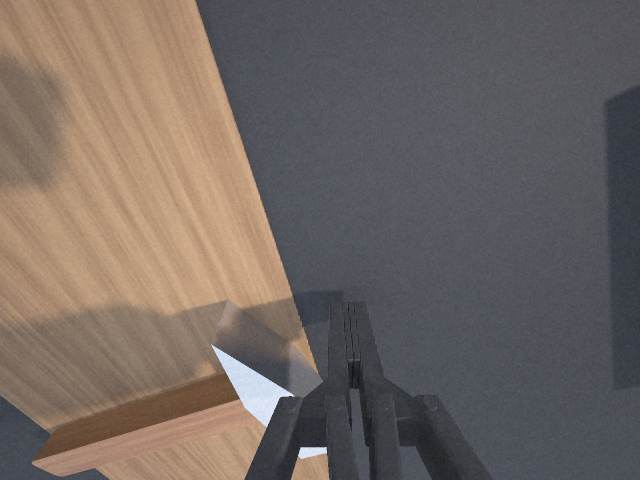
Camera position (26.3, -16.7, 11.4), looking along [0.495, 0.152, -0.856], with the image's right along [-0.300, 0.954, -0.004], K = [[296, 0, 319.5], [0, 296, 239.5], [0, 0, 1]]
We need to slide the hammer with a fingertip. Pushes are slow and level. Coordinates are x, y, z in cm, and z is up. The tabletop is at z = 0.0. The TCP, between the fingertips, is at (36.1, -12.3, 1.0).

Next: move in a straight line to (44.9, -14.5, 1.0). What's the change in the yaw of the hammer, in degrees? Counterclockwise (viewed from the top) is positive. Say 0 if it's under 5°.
0
